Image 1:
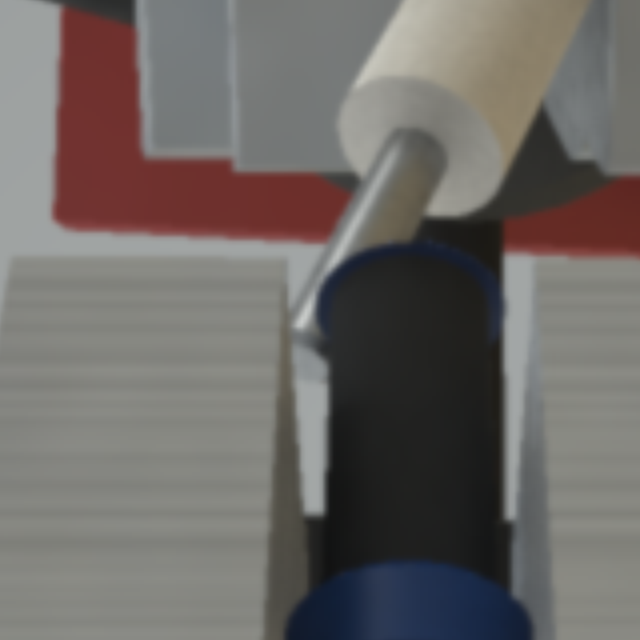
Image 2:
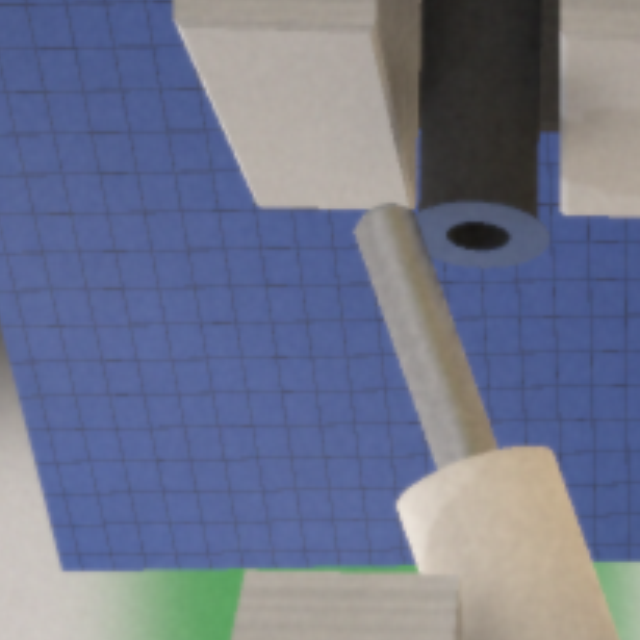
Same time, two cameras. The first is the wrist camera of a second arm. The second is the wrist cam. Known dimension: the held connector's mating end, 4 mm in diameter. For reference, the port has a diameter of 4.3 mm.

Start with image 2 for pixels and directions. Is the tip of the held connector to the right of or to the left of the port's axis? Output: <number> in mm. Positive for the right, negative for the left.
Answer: -6.2
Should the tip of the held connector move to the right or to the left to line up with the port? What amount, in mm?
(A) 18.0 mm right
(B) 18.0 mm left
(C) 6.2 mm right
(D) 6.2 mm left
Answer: C
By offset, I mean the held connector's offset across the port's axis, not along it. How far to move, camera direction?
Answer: 5.0 mm away from the camera.
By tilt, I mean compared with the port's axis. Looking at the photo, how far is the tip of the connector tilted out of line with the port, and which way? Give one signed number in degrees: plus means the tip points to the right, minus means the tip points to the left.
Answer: -20°
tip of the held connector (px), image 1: [303, 364]
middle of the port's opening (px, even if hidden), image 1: [410, 311]
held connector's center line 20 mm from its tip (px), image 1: [431, 126]
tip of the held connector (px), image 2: [382, 215]
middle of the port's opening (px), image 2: [478, 235]
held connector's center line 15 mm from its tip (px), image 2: [460, 437]
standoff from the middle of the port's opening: 1.5 mm
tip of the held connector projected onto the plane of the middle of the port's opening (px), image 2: [382, 193]
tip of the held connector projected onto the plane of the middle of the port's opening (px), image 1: [302, 384]
